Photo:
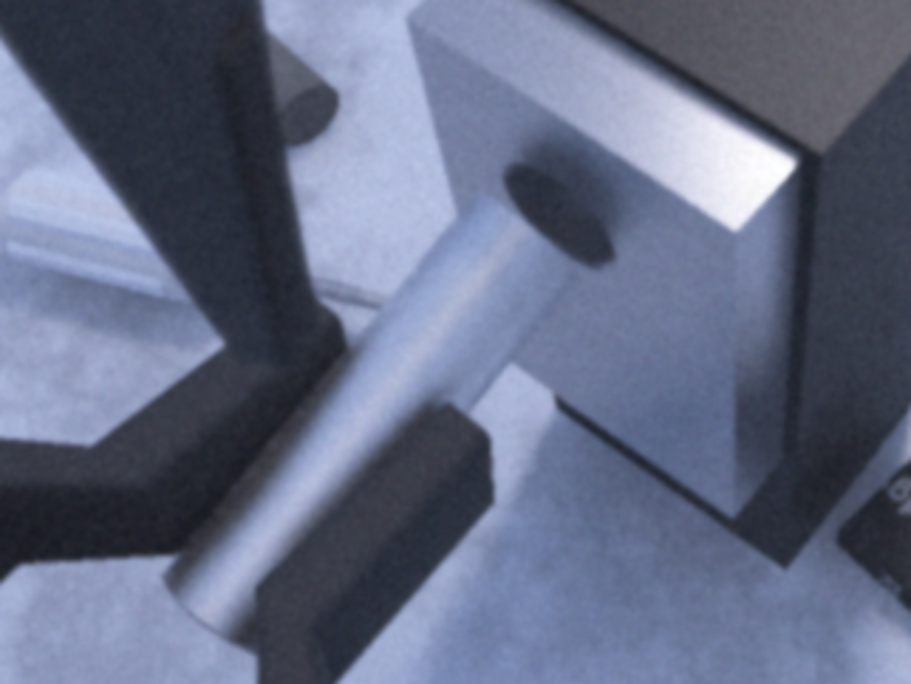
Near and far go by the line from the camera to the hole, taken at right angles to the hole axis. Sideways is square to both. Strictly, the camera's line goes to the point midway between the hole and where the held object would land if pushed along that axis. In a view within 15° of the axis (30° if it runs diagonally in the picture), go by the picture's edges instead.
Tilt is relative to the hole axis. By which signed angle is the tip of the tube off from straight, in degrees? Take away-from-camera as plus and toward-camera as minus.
-15.9°
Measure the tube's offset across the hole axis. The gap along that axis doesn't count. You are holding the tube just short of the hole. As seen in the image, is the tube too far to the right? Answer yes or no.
No
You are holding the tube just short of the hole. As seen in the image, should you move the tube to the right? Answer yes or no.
Yes
